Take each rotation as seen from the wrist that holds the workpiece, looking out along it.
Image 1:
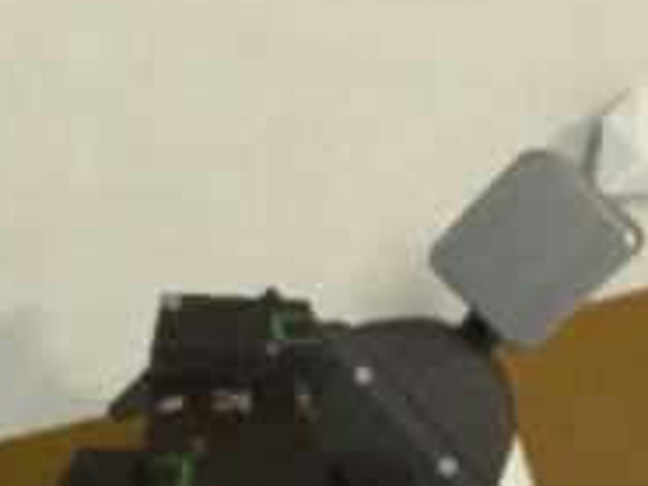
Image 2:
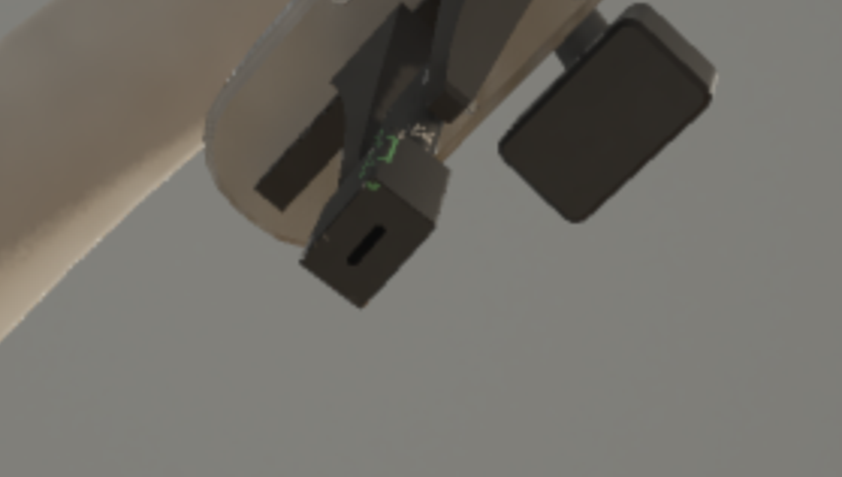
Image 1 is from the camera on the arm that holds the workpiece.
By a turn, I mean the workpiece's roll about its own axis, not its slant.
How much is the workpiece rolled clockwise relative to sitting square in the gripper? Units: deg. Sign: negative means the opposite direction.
+3
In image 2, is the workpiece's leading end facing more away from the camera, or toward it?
toward
